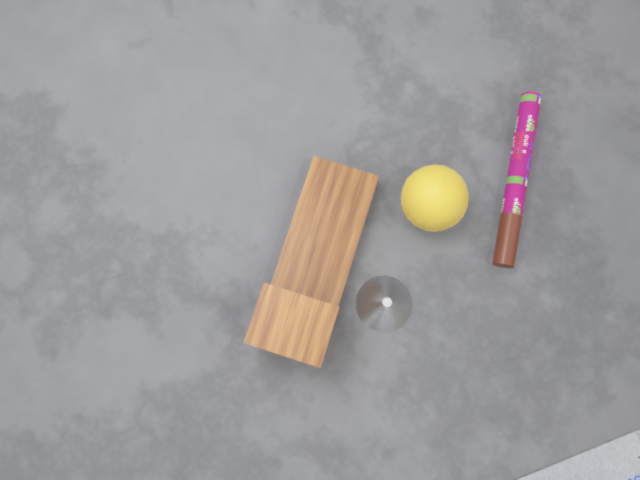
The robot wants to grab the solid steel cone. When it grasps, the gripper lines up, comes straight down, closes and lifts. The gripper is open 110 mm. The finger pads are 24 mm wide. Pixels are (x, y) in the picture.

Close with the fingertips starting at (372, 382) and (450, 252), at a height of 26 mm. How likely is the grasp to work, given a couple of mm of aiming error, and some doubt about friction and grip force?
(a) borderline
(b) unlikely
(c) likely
b
